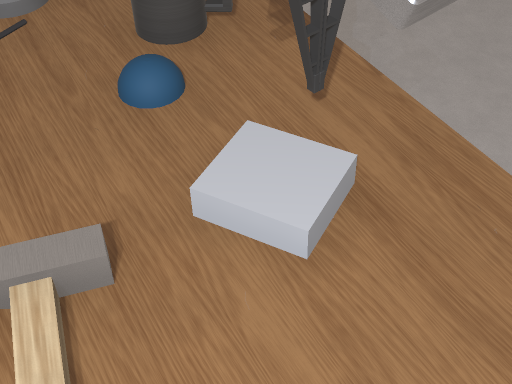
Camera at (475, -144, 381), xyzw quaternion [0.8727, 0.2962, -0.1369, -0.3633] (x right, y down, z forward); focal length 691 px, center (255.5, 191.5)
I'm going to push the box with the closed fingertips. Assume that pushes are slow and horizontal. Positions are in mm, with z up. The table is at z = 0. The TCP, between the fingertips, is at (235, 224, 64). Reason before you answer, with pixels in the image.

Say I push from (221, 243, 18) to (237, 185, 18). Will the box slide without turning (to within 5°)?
Center of mass: (275, 185)
Path: (312, 116) to (287, 161)
The line of the push goes through the center of mass.
That leaves almost no lever to turn it.
Answer: Yes
